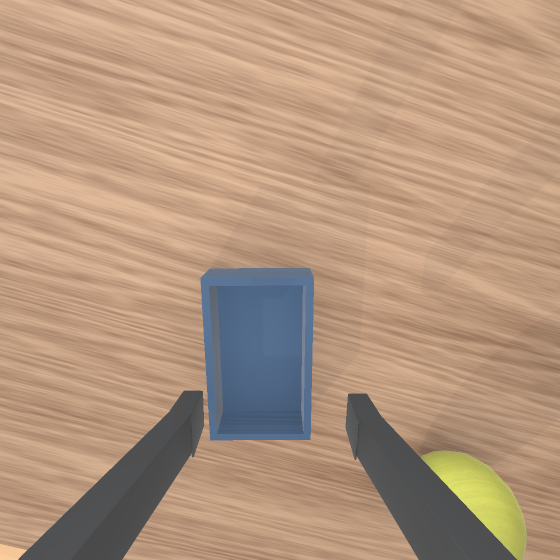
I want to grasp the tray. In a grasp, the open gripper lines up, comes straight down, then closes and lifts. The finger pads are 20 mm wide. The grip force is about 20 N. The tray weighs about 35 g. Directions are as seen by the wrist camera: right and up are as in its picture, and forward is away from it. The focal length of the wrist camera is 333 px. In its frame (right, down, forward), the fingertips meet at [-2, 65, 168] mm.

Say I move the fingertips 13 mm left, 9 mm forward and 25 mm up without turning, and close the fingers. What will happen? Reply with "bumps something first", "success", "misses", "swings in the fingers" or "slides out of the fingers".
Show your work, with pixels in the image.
Open fingertips: [183, 354] and [319, 357]
Their height above the table: 21 mm
Way in: clear.
The fingers overlap it by 3 mm from their tips.
Width at the pads: 55 mm
Once gripped, the pads press on it head-on.
Weight: about 35 g
Center of mass: [260, 351], 5 mm horizontally from the middle of where it's gripped
The pads can hold that.
Answer: success

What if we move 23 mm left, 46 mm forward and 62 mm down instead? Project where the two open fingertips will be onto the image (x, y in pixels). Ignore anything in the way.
[184, 477] and [297, 478]

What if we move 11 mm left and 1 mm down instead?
[182, 410] and [325, 413]

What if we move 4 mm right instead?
[212, 408] and [355, 410]

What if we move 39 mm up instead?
[203, 330] and [346, 333]

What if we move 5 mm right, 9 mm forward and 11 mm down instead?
[217, 421] and [352, 423]

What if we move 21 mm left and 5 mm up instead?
[161, 398] and [304, 401]

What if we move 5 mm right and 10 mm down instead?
[213, 428] and [356, 430]
